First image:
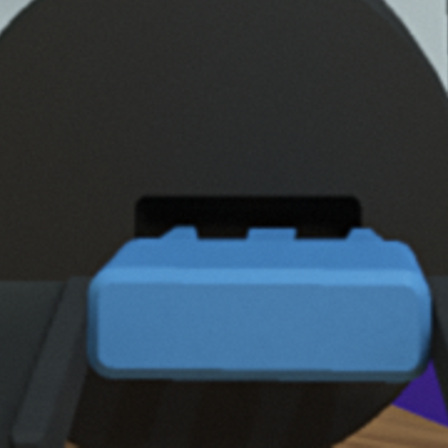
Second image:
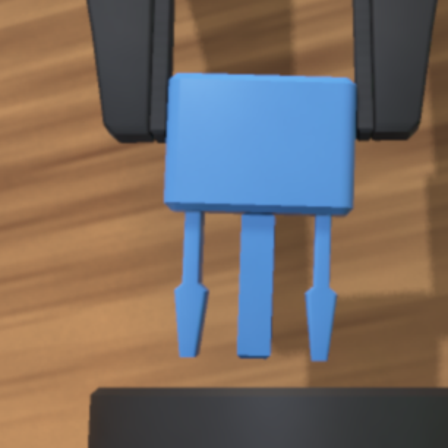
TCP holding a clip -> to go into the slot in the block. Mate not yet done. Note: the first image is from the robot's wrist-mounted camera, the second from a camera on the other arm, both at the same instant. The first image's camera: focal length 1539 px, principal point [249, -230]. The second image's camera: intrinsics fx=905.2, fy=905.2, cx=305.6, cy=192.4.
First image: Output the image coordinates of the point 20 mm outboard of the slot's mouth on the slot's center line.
[244, 278]
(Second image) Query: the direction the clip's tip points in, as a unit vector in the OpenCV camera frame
[-0.03, 1.00, -0.09]
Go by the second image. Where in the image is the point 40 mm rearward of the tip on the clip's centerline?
[263, 84]
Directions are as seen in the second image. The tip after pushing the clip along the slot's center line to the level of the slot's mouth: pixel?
[254, 387]
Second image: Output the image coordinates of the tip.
[254, 357]
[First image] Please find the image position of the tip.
[273, 255]
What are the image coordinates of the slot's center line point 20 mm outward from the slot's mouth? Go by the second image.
[273, 247]
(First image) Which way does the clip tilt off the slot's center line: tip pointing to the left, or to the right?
right
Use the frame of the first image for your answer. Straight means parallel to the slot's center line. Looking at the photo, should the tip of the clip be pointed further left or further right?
It should be pointed further left.
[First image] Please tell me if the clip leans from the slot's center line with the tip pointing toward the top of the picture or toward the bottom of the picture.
down
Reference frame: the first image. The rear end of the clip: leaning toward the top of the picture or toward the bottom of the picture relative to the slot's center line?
up
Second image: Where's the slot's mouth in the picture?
[272, 387]
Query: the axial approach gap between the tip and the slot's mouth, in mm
4 mm
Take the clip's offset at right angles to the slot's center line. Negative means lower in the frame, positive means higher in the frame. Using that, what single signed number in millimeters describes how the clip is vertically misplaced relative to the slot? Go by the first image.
-2 mm
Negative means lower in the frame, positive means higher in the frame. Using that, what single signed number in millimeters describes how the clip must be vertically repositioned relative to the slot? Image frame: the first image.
+2 mm
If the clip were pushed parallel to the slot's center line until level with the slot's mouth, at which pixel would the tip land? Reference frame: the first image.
[273, 244]
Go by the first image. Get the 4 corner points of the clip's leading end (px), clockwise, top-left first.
[173, 227], [373, 228], [373, 283], [173, 281]
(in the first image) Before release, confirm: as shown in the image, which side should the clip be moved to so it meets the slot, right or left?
Left
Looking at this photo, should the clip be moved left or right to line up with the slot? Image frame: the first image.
It should be moved left.
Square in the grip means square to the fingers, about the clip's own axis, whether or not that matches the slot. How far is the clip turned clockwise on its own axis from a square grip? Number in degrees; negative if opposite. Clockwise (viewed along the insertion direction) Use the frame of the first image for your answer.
0
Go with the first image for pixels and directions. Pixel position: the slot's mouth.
[248, 225]
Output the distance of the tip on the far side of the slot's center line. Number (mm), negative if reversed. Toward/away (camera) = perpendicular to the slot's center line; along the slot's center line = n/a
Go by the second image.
2
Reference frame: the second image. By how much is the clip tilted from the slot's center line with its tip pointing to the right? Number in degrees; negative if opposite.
-1
